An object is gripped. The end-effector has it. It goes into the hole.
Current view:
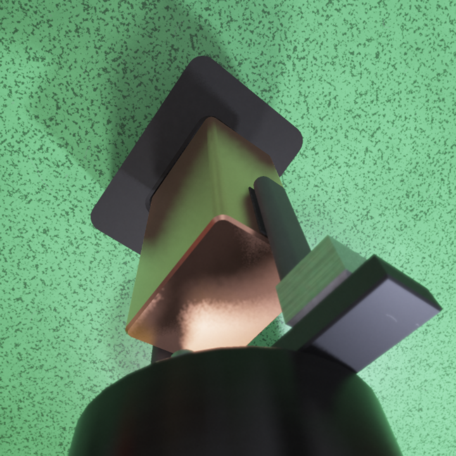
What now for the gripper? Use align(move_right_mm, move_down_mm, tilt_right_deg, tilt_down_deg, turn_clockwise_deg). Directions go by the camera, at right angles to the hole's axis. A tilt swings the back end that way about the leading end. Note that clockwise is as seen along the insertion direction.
align(0.4, 5.1, 4, -17, 2)
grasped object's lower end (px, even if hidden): (210, 179)
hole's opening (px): (208, 184)
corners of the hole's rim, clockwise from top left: (207, 114), (270, 163), (208, 247), (144, 206)
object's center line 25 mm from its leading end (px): (212, 204)
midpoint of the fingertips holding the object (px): (216, 250)
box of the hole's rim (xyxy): [144, 114, 270, 247]
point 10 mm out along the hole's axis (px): (210, 187)
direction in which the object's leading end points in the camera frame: [-0.07, -0.55, 0.83]
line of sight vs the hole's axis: 11 deg
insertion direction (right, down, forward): [-0.15, -0.28, 0.95]
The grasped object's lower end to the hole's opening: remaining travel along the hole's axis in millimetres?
Can't tell exactly from nearly end-on: probably 8 to 29 mm. A side view would help.
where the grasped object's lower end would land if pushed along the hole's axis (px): (207, 174)
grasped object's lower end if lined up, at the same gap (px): (211, 189)
